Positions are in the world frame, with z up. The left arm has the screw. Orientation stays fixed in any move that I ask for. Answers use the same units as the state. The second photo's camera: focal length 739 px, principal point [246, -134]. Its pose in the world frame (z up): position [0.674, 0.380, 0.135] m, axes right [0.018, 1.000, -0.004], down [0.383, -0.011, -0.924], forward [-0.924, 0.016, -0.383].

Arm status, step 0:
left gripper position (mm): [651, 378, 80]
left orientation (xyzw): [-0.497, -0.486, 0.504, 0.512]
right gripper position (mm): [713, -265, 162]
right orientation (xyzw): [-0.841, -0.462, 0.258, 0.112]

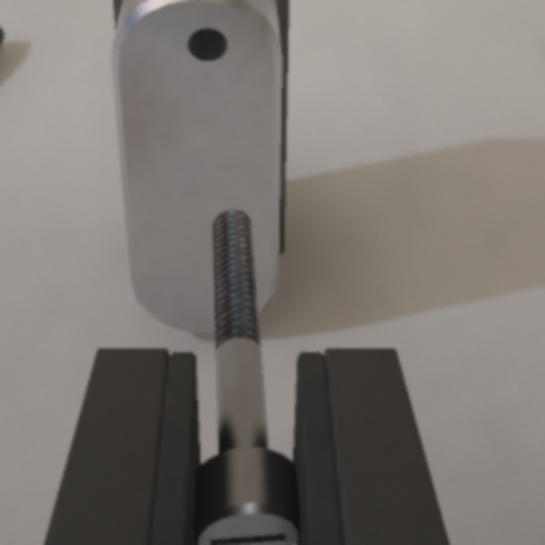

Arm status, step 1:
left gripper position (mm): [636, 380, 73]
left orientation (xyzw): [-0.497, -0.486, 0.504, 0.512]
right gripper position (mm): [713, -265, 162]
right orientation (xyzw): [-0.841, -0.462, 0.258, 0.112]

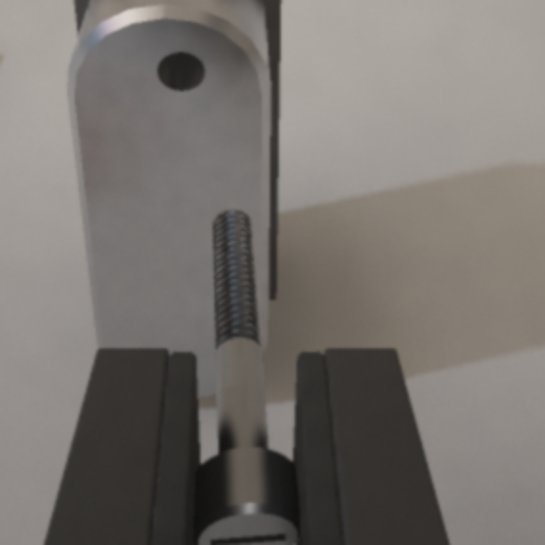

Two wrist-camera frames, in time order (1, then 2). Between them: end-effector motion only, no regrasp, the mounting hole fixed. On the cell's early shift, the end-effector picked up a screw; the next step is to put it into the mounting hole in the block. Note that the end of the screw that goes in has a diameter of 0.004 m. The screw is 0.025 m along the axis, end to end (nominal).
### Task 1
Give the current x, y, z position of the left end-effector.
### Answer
[636, 380, 73]
